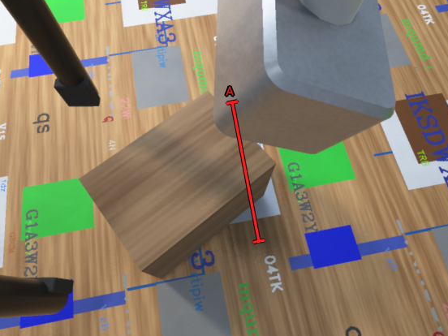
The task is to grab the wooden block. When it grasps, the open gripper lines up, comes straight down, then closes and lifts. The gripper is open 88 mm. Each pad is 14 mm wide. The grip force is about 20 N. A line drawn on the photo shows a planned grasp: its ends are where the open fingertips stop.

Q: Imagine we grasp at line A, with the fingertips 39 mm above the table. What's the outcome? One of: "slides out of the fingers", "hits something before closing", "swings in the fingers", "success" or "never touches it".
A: slides out of the fingers
